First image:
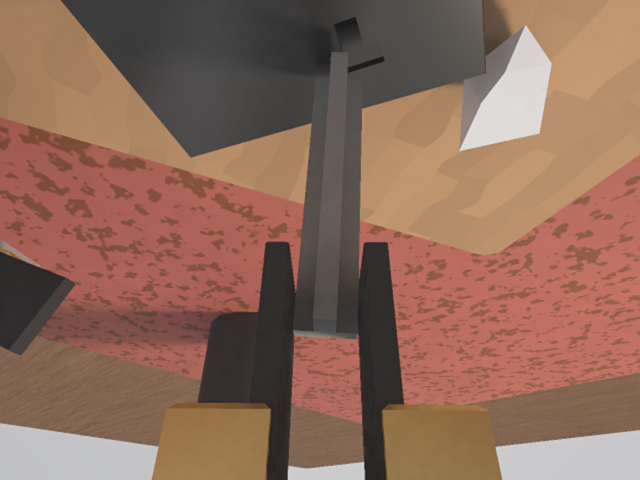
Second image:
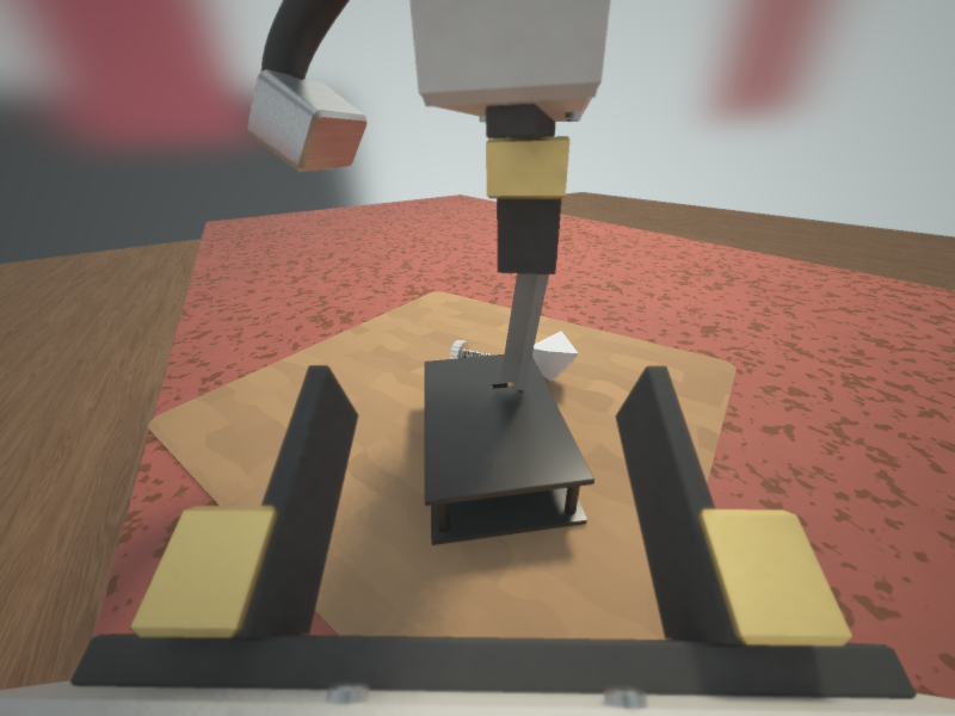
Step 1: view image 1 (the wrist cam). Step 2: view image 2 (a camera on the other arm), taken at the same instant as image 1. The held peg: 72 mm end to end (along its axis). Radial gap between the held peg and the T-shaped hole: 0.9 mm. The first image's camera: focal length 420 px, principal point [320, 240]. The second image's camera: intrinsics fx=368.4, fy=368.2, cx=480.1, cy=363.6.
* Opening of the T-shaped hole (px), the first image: [352, 46]
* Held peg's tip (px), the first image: [339, 72]
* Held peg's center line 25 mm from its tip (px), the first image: [335, 143]
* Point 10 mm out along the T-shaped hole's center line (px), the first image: [353, 67]
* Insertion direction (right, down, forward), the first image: [0.01, -0.82, 0.58]
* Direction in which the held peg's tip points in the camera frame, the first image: [0.06, -0.89, 0.46]
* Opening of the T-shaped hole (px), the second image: [506, 386]
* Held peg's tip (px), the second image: [513, 380]
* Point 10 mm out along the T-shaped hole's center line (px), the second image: [507, 370]
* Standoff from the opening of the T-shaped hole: 7 mm
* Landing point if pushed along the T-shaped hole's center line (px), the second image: [513, 390]
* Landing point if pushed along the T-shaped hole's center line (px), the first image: [338, 59]

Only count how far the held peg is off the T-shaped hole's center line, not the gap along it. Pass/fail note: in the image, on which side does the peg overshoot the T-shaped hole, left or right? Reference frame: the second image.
Right

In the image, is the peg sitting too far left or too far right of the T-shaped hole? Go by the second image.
Right

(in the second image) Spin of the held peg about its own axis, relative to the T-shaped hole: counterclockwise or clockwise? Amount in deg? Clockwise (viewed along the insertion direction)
19° clockwise

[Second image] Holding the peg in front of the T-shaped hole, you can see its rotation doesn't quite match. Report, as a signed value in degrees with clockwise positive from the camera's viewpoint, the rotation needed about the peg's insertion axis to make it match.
-19 degrees

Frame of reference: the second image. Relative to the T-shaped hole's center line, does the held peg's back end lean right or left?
Right

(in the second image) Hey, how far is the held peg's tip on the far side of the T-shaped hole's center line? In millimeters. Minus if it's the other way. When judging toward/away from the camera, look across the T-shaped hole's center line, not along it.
-4

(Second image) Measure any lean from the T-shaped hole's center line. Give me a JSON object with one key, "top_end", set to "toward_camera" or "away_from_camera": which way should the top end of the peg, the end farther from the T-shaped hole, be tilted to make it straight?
{"top_end": "away_from_camera"}

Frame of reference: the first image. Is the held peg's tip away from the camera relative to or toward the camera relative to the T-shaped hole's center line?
Away

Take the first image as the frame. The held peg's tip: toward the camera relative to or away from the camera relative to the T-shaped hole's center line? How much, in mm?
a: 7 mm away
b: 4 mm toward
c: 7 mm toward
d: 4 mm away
d
